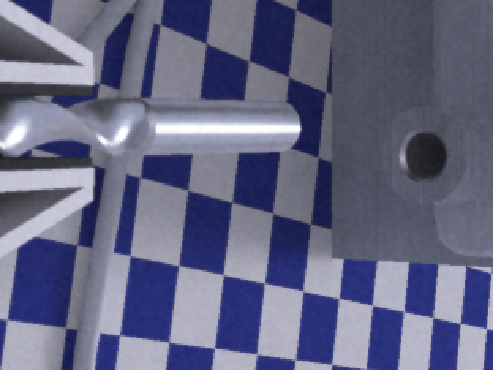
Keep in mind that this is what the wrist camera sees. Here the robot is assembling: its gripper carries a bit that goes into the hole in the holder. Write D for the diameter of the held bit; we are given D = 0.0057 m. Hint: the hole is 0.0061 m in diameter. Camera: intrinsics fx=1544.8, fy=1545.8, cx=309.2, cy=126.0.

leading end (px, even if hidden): (282, 126)
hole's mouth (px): (423, 155)
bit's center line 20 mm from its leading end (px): (170, 126)
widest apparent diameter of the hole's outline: 47 px
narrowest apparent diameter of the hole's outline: 40 px
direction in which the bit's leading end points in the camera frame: [0.55, 0.00, 0.83]
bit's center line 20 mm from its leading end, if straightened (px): (170, 126)
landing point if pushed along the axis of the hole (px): (419, 126)
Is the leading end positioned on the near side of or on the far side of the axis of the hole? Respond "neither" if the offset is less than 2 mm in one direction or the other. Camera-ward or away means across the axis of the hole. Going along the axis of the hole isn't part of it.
neither
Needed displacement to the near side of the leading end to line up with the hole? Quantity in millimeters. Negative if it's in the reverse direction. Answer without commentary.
0.5
